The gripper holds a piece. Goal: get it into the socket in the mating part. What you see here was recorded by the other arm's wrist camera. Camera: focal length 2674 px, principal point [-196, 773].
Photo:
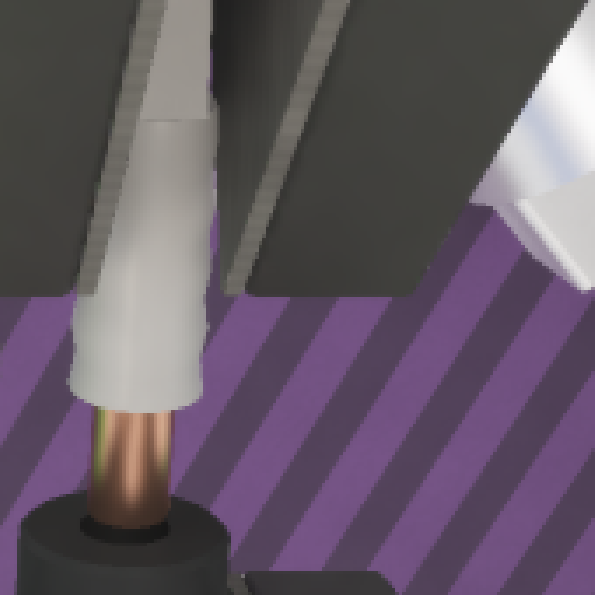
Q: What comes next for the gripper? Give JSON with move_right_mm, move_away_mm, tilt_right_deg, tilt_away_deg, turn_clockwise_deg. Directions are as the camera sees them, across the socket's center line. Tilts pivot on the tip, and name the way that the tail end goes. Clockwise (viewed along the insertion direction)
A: {"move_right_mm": -0.1, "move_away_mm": 0.2, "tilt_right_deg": 0, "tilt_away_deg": 0, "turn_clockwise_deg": 0}
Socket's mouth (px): [124, 526]
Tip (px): [127, 512]
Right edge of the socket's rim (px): [170, 528]
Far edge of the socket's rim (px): [126, 508]
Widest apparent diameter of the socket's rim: 91 px
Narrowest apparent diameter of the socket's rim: 36 px
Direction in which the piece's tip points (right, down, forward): [0.00, 0.88, 0.48]
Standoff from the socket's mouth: 0.9 mm
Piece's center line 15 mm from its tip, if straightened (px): [145, 225]
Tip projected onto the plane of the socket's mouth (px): [126, 527]
